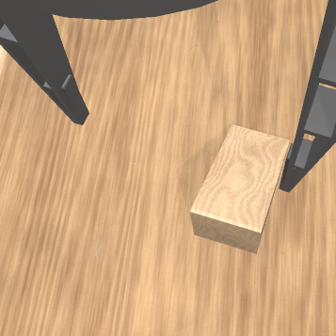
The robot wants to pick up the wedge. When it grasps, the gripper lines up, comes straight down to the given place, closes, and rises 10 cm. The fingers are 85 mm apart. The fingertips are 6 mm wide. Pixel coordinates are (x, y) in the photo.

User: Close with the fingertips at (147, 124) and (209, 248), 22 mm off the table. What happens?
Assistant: A finger catches its edge, and pushes it aside.
